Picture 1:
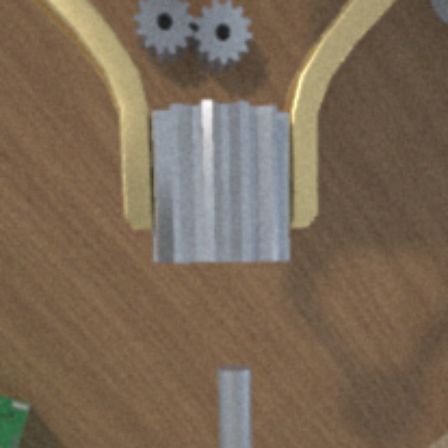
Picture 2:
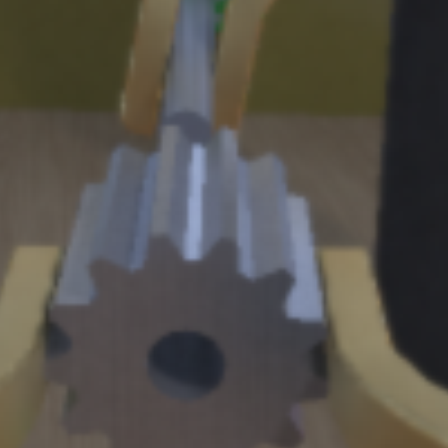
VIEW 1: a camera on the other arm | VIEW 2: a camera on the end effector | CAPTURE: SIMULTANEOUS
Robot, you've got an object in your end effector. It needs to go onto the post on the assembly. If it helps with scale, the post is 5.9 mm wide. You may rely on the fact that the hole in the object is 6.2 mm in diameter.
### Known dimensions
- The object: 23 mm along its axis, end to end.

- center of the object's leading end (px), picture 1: x=222, y=261
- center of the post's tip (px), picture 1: x=234, y=368
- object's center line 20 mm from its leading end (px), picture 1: x=219, y=136
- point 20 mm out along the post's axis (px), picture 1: x=231, y=247
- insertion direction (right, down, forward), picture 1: [0.02, 0.99, 0.16]
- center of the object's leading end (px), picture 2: x=193, y=234
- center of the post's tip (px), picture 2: x=186, y=135
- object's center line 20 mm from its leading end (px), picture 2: x=186, y=345
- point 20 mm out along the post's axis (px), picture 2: x=180, y=214
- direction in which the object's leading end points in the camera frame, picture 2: [0.04, -0.26, 0.96]
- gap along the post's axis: 18 mm
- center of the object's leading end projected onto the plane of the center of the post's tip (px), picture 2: x=196, y=162
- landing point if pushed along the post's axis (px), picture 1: x=224, y=365
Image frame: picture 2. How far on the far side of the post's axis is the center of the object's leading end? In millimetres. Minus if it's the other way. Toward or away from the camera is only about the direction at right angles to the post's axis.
3
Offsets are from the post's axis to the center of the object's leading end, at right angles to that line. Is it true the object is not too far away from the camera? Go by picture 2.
No
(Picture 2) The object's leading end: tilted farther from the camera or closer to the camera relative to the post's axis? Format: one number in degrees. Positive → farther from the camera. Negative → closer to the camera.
0
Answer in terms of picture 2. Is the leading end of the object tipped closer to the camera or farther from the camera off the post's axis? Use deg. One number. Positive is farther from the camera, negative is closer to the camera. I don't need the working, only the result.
0
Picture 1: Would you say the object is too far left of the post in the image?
Yes
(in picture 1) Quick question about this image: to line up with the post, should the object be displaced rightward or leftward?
It should be displaced rightward.
